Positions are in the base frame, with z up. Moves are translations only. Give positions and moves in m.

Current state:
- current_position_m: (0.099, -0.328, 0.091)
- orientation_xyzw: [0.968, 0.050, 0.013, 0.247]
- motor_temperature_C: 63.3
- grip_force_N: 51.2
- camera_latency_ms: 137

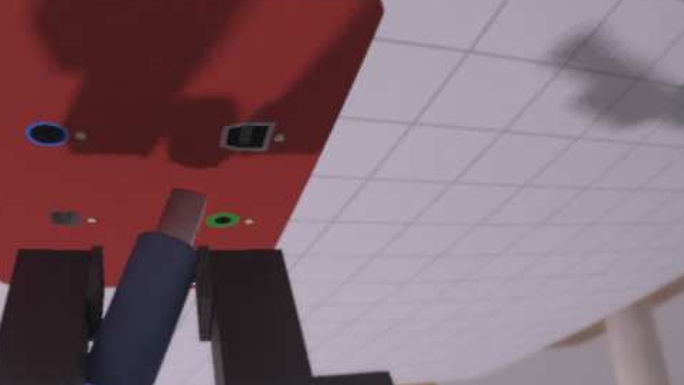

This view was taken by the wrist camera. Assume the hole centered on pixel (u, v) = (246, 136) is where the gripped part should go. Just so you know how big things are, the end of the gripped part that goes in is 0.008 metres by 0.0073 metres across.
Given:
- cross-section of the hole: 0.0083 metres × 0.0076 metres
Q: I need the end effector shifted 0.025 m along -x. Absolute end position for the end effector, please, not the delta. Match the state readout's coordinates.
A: (0.074, -0.328, 0.091)
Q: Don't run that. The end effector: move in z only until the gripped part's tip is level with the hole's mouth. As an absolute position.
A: (0.099, -0.328, 0.083)
